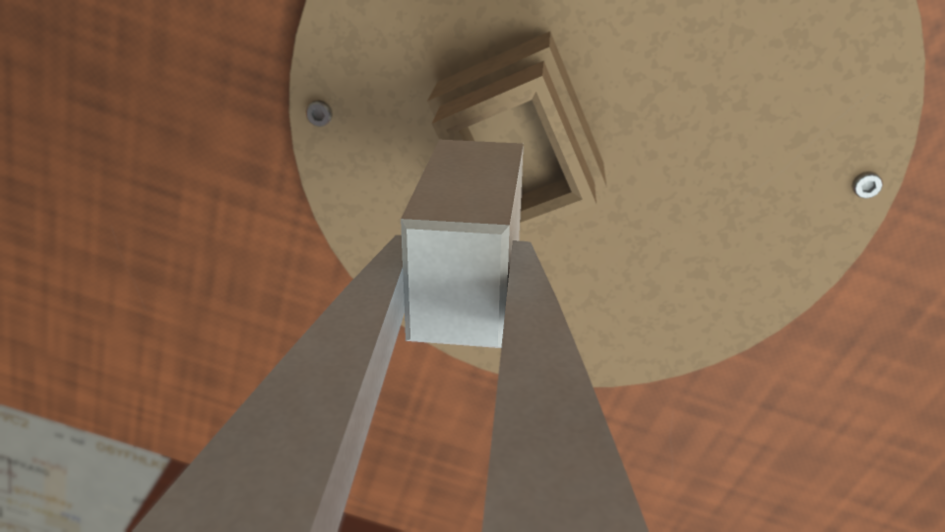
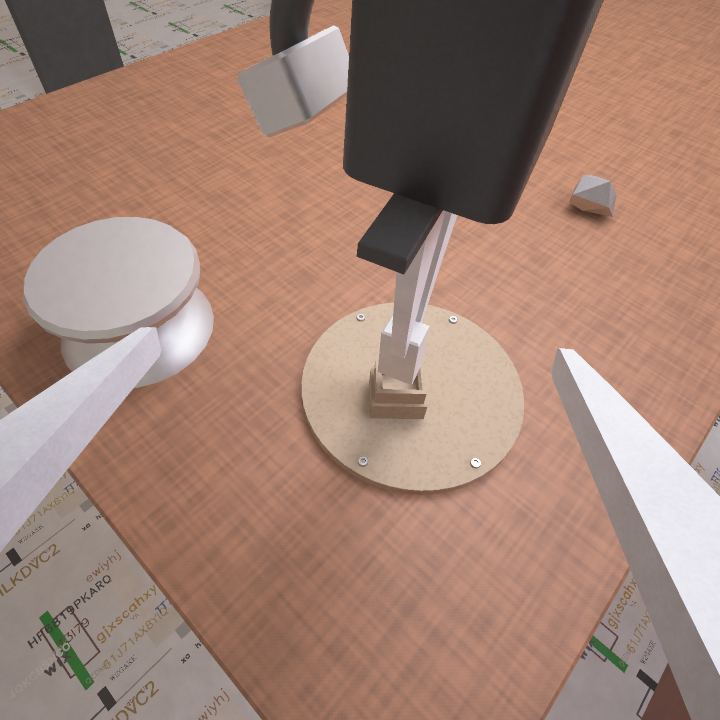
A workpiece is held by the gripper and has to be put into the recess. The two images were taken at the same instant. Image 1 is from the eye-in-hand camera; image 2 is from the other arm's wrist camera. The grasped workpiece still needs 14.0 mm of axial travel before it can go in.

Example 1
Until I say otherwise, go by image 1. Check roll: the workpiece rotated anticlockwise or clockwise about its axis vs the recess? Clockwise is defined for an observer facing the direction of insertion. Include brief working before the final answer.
Across its leading end, its midline runs from (445, 190) to (515, 194)
Matched to the recess, that would run from (449, 204) to (513, 179)
So it's rolled about 26° clockwise
So: Clockwise
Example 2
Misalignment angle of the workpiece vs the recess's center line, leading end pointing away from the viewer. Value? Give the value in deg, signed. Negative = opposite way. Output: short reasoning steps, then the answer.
If it were straight, the workpiece would be seen about 25° from end-on
It's seen about 23° from end-on
Its tail end leans 25 - 23 = 2° toward the viewer, so its leading end points away from the viewer
So: 2
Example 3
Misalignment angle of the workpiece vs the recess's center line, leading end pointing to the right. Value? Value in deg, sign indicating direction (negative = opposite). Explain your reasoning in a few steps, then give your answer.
Leading end at (480, 192)
30 mm back along its center line: (458, 270)
If it were straight, that would be at (460, 275)
The difference has a component of 2.8 px to the left
At about 6.81 px/mm, that's 2.8 / 6.81 = 0.4 mm
Its tail end leans asin(0.4 / 30) = 1° that way, so its leading end points to the right
So: 1
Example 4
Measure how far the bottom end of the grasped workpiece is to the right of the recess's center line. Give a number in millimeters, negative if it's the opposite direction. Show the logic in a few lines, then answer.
Leading end at (480, 192), recess at (515, 165)
Gap along the axis ≈ 14.0 mm
Pushed straight in, it lands at (487, 163)
Its miss has a component of 27.6 px to the left
Scale that way ≈ 5.04 px/mm
Offset = 27.6 / 5.04 = 5.5 mm
So: -5.5
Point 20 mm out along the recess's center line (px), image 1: (508, 208)
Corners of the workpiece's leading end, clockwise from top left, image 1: (445, 143), (517, 146), (514, 238), (446, 234)
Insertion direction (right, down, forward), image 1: [0.12, -0.50, 0.86]
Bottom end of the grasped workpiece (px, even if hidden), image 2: (399, 369)
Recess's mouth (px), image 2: (400, 376)
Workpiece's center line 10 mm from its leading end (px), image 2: (401, 358)
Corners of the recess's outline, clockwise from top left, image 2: (382, 365), (417, 365), (419, 388), (383, 387)
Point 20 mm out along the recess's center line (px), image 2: (404, 355)
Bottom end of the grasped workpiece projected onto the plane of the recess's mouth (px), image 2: (396, 383)
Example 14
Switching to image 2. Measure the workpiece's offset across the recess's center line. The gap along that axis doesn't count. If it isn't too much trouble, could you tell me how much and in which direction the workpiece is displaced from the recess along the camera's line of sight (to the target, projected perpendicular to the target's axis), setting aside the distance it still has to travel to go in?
5.4 mm toward the camera
